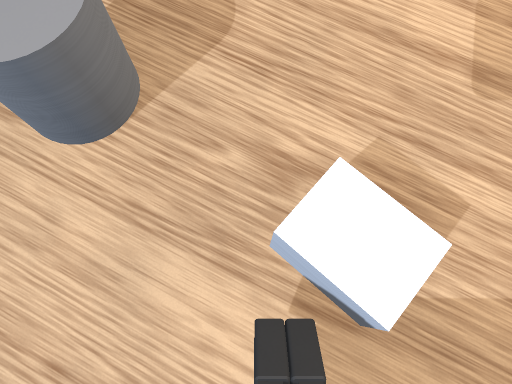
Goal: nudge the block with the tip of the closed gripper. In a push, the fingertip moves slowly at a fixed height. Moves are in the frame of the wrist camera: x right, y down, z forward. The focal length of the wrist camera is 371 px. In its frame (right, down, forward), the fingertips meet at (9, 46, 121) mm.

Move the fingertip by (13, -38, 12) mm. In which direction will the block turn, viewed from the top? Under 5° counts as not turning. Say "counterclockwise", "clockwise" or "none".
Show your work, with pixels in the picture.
The push goes from (283, 332) to (316, 212).
In the picture, it goes mostly up.
The center of mass is at (350, 245).
The push's line passes left of the center of mass.
Pushing up, left of the center of mass, turns it clockwise.
Answer: clockwise

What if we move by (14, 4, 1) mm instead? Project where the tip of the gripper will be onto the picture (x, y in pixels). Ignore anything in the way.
(327, 342)

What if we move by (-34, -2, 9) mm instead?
(185, 315)

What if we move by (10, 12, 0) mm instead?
(313, 368)

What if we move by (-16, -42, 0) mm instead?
(234, 203)

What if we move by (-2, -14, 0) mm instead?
(279, 290)
